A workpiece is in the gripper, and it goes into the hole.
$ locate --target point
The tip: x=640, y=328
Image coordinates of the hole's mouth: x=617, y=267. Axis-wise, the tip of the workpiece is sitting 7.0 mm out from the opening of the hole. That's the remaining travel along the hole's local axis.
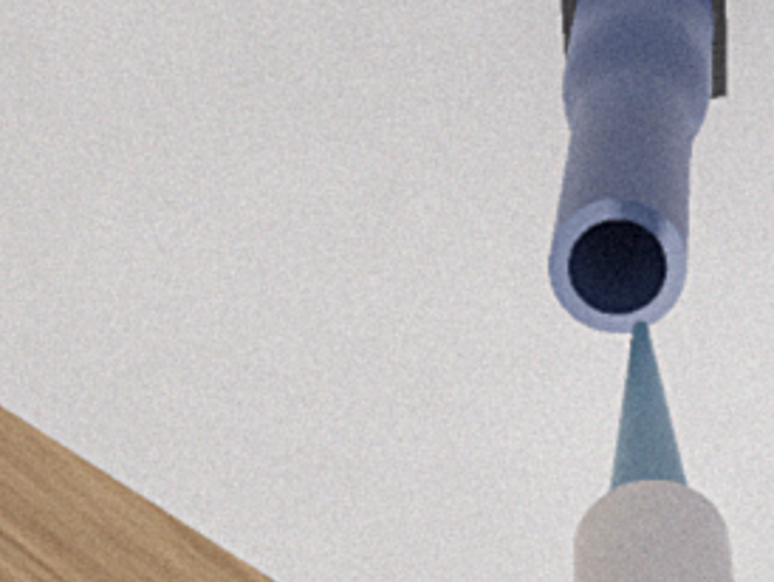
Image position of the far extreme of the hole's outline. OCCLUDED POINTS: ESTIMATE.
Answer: x=613, y=315

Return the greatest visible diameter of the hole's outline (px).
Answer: 100

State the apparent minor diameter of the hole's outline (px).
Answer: 96

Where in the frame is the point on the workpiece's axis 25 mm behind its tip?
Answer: x=645, y=424

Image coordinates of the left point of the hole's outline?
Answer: x=567, y=263

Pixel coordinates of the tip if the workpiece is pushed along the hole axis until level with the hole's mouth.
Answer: x=642, y=306

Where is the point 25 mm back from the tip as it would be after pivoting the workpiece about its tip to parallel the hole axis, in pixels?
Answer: x=633, y=415

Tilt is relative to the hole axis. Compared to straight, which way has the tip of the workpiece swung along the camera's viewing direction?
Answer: Toward the camera

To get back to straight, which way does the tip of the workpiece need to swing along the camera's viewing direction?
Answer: Away from the camera

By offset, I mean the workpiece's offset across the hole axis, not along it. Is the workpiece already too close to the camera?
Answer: No

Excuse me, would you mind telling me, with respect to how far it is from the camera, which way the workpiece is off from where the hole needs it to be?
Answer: Too far from the camera

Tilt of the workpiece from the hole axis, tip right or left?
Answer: left

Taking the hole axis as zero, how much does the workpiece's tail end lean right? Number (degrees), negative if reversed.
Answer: 3

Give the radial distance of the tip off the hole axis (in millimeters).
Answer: 6
